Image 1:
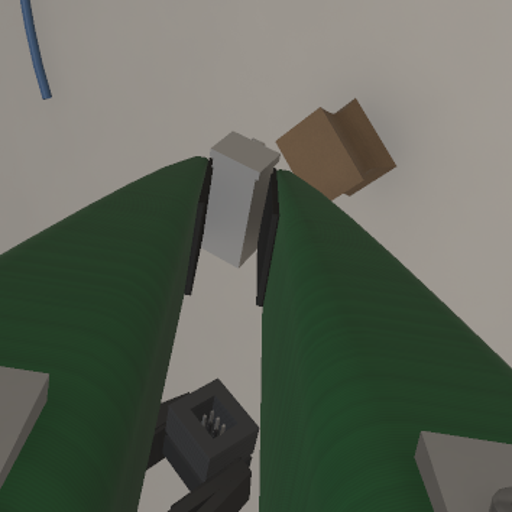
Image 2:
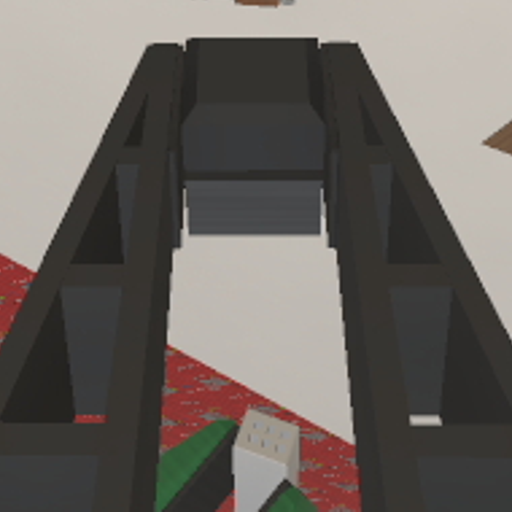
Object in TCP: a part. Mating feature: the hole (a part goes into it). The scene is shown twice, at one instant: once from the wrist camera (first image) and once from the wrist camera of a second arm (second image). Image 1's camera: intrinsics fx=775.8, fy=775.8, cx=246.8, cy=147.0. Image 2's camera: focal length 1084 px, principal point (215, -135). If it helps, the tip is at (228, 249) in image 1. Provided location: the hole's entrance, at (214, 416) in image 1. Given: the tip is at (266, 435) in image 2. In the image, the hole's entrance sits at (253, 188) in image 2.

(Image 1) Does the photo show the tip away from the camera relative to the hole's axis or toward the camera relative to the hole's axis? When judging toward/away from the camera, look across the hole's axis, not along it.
Toward

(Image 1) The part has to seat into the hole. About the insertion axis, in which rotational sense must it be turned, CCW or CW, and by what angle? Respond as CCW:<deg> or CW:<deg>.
CW:20

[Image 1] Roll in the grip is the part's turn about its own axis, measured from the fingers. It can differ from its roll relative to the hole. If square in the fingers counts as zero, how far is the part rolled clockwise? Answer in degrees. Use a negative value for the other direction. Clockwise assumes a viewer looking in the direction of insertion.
28

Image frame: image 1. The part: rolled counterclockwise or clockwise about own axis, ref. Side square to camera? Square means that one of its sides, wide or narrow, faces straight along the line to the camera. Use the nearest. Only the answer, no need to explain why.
Clockwise
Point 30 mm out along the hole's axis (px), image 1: (228, 341)
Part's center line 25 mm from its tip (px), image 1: (244, 157)
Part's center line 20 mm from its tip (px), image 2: (266, 493)
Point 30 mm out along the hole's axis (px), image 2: (255, 311)
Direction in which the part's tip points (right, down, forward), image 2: [-0.03, -0.83, -0.56]
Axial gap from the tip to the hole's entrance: 60.7 mm
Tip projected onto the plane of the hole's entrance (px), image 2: (265, 209)
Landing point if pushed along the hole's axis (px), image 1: (198, 418)
